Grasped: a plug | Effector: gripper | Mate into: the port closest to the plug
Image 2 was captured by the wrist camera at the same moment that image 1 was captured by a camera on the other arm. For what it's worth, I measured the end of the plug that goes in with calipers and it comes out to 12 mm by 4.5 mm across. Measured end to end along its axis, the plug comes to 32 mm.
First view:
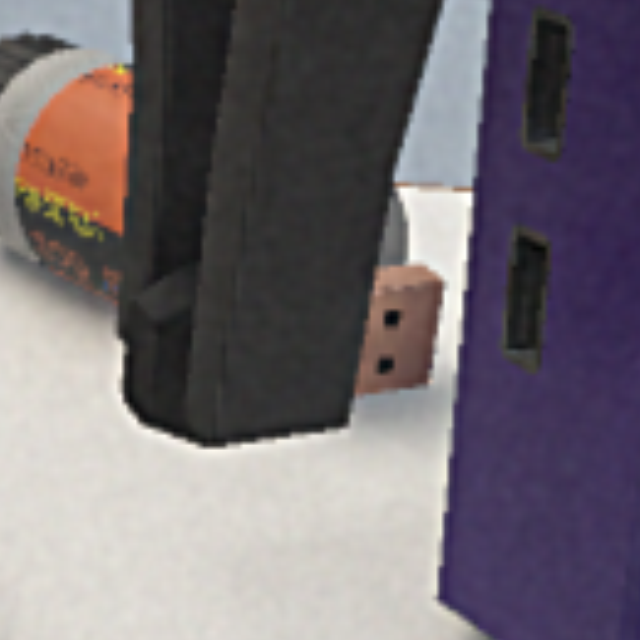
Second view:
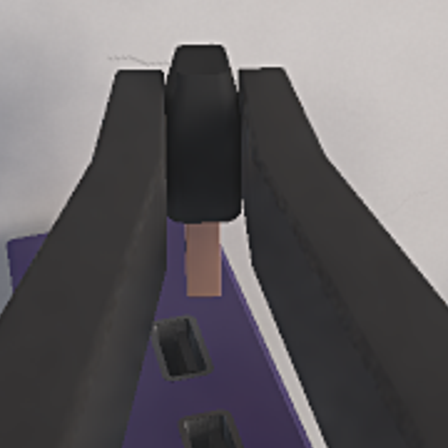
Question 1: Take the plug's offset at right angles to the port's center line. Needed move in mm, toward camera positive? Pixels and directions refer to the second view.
4 mm

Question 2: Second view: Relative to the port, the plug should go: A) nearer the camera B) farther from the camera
A

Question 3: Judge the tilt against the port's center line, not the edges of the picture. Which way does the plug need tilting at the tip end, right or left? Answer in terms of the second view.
Right

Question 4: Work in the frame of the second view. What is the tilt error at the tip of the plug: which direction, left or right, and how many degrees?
Left, 5°

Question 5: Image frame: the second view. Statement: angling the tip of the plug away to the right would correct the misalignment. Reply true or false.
true

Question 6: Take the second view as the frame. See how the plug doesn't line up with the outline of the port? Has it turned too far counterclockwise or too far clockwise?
clockwise

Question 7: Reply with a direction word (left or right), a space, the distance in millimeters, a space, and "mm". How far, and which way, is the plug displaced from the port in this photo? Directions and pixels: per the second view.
right 4 mm

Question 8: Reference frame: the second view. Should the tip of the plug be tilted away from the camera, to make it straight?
Yes

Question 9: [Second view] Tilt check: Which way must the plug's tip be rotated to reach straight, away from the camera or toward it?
The tip must be rotated 2° away from the camera.
